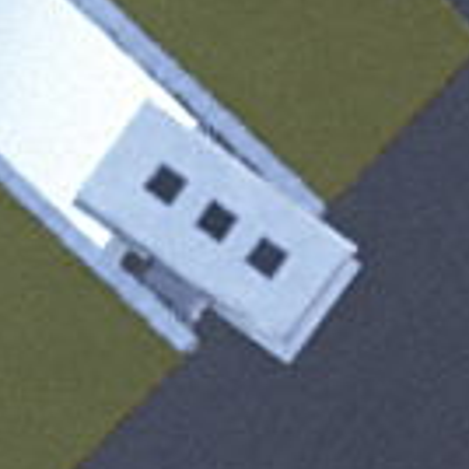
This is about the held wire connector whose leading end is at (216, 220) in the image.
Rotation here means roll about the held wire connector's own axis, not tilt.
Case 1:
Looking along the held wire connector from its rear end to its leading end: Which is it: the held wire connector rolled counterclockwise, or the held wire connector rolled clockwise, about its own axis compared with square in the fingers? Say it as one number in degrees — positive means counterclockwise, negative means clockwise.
-7

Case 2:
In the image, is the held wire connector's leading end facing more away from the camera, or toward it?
Toward

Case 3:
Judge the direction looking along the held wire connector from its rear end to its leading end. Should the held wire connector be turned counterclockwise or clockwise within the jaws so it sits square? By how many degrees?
7° counterclockwise
